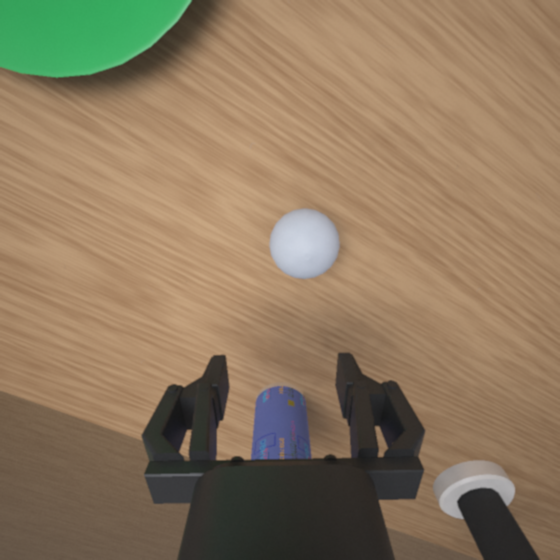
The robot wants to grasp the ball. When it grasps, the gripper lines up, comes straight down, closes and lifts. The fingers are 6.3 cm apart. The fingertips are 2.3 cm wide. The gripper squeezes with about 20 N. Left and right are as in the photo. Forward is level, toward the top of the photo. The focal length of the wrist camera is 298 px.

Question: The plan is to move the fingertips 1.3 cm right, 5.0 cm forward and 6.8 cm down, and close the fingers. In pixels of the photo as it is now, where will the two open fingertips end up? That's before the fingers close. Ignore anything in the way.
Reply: (255, 250) and (343, 249)

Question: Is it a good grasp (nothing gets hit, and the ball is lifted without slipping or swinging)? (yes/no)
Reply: yes
